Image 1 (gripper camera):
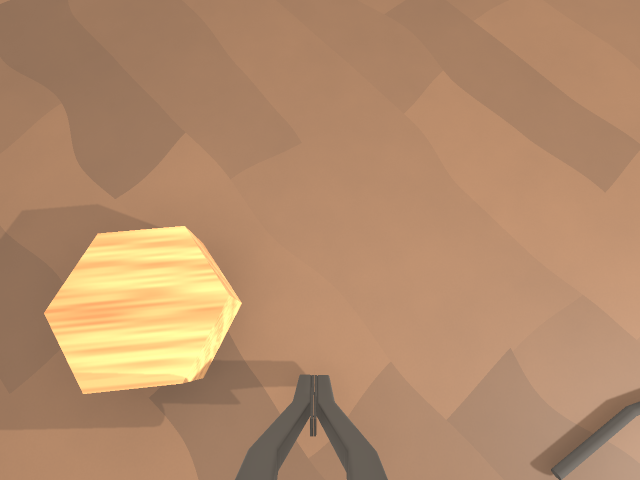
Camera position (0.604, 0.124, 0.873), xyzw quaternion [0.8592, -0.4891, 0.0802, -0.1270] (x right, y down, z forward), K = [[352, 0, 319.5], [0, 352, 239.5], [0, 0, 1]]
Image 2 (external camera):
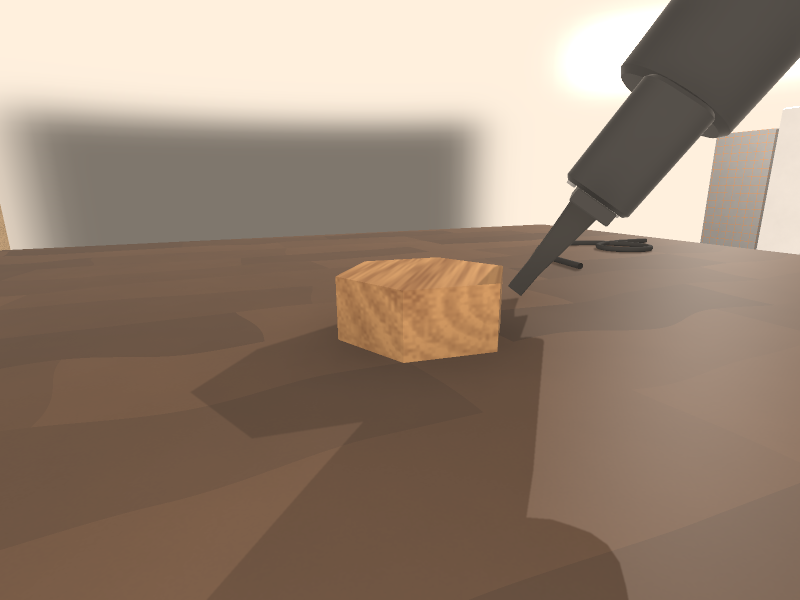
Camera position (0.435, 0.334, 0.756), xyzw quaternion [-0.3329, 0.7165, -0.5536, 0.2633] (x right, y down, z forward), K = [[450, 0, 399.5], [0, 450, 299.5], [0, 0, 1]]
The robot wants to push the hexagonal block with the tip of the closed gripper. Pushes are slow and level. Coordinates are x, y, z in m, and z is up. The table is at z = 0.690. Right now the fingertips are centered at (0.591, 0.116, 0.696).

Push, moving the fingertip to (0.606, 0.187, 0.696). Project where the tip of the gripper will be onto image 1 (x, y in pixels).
(210, 278)

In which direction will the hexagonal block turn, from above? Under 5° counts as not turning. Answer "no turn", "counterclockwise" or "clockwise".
counterclockwise
